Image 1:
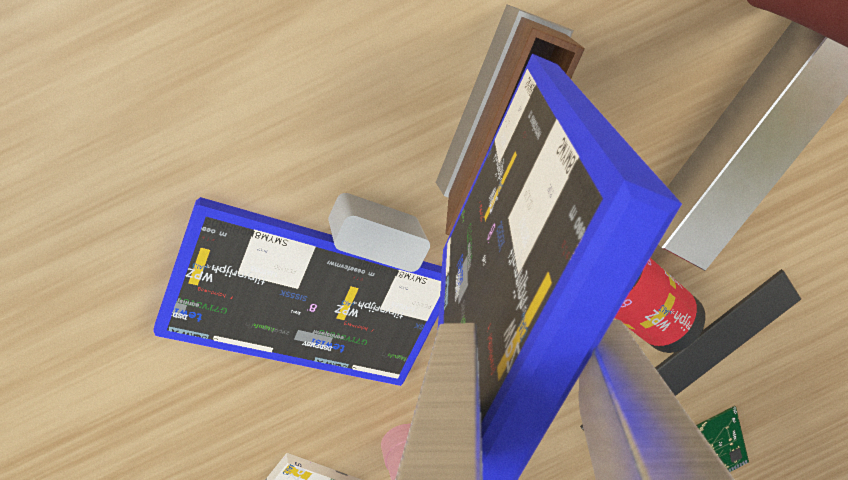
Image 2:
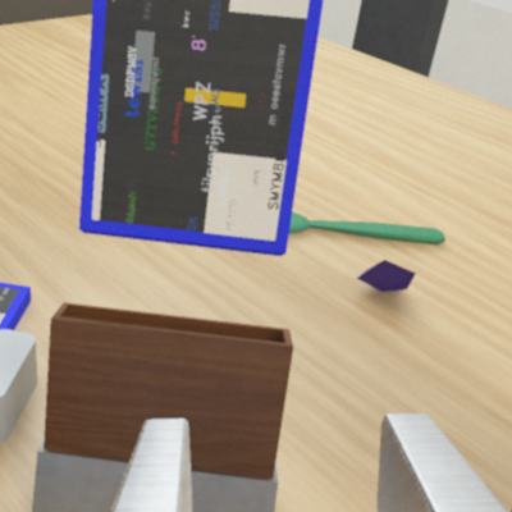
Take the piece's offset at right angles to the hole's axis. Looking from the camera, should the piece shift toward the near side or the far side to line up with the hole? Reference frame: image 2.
Near side
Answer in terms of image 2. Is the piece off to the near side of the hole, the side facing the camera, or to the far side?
far
